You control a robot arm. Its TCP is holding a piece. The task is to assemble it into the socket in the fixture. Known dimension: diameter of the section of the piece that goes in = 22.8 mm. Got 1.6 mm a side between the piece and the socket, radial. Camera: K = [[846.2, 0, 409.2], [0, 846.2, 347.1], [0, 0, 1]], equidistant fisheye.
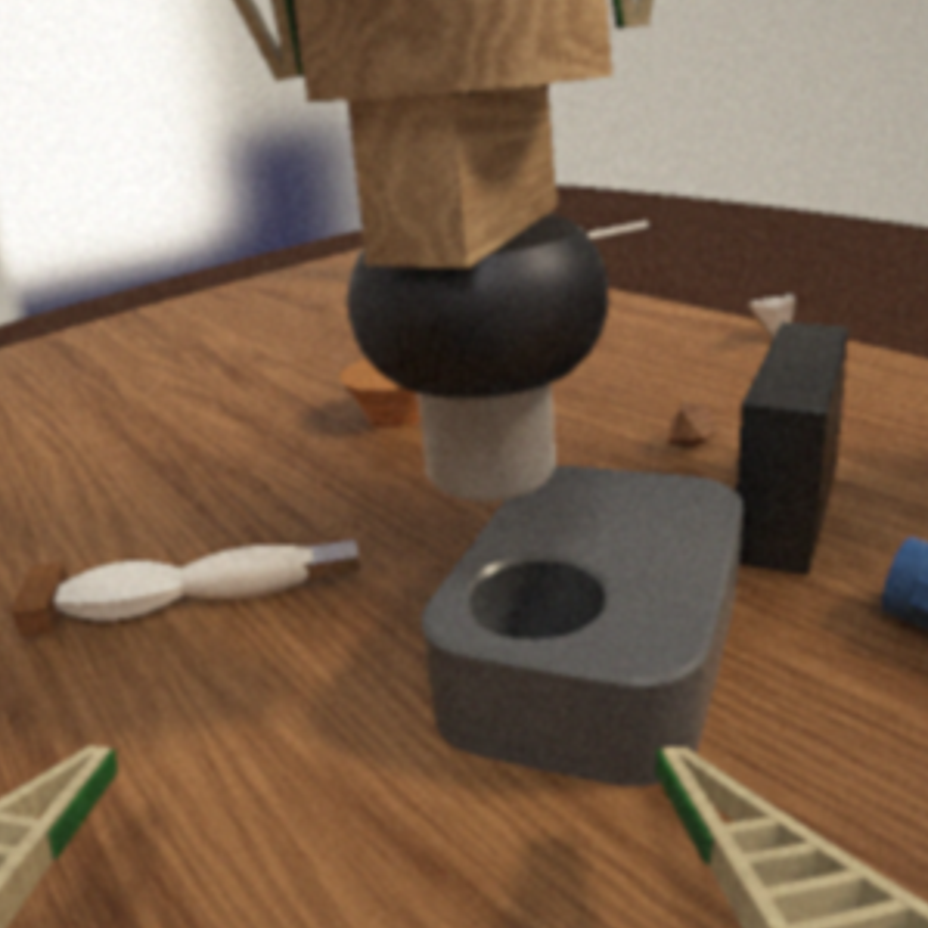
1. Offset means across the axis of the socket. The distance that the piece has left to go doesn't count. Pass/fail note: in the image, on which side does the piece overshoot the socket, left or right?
Left
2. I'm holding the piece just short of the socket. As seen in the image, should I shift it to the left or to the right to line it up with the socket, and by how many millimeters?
To the right, 7 mm
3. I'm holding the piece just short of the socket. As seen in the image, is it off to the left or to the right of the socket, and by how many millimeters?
To the left, 7 mm
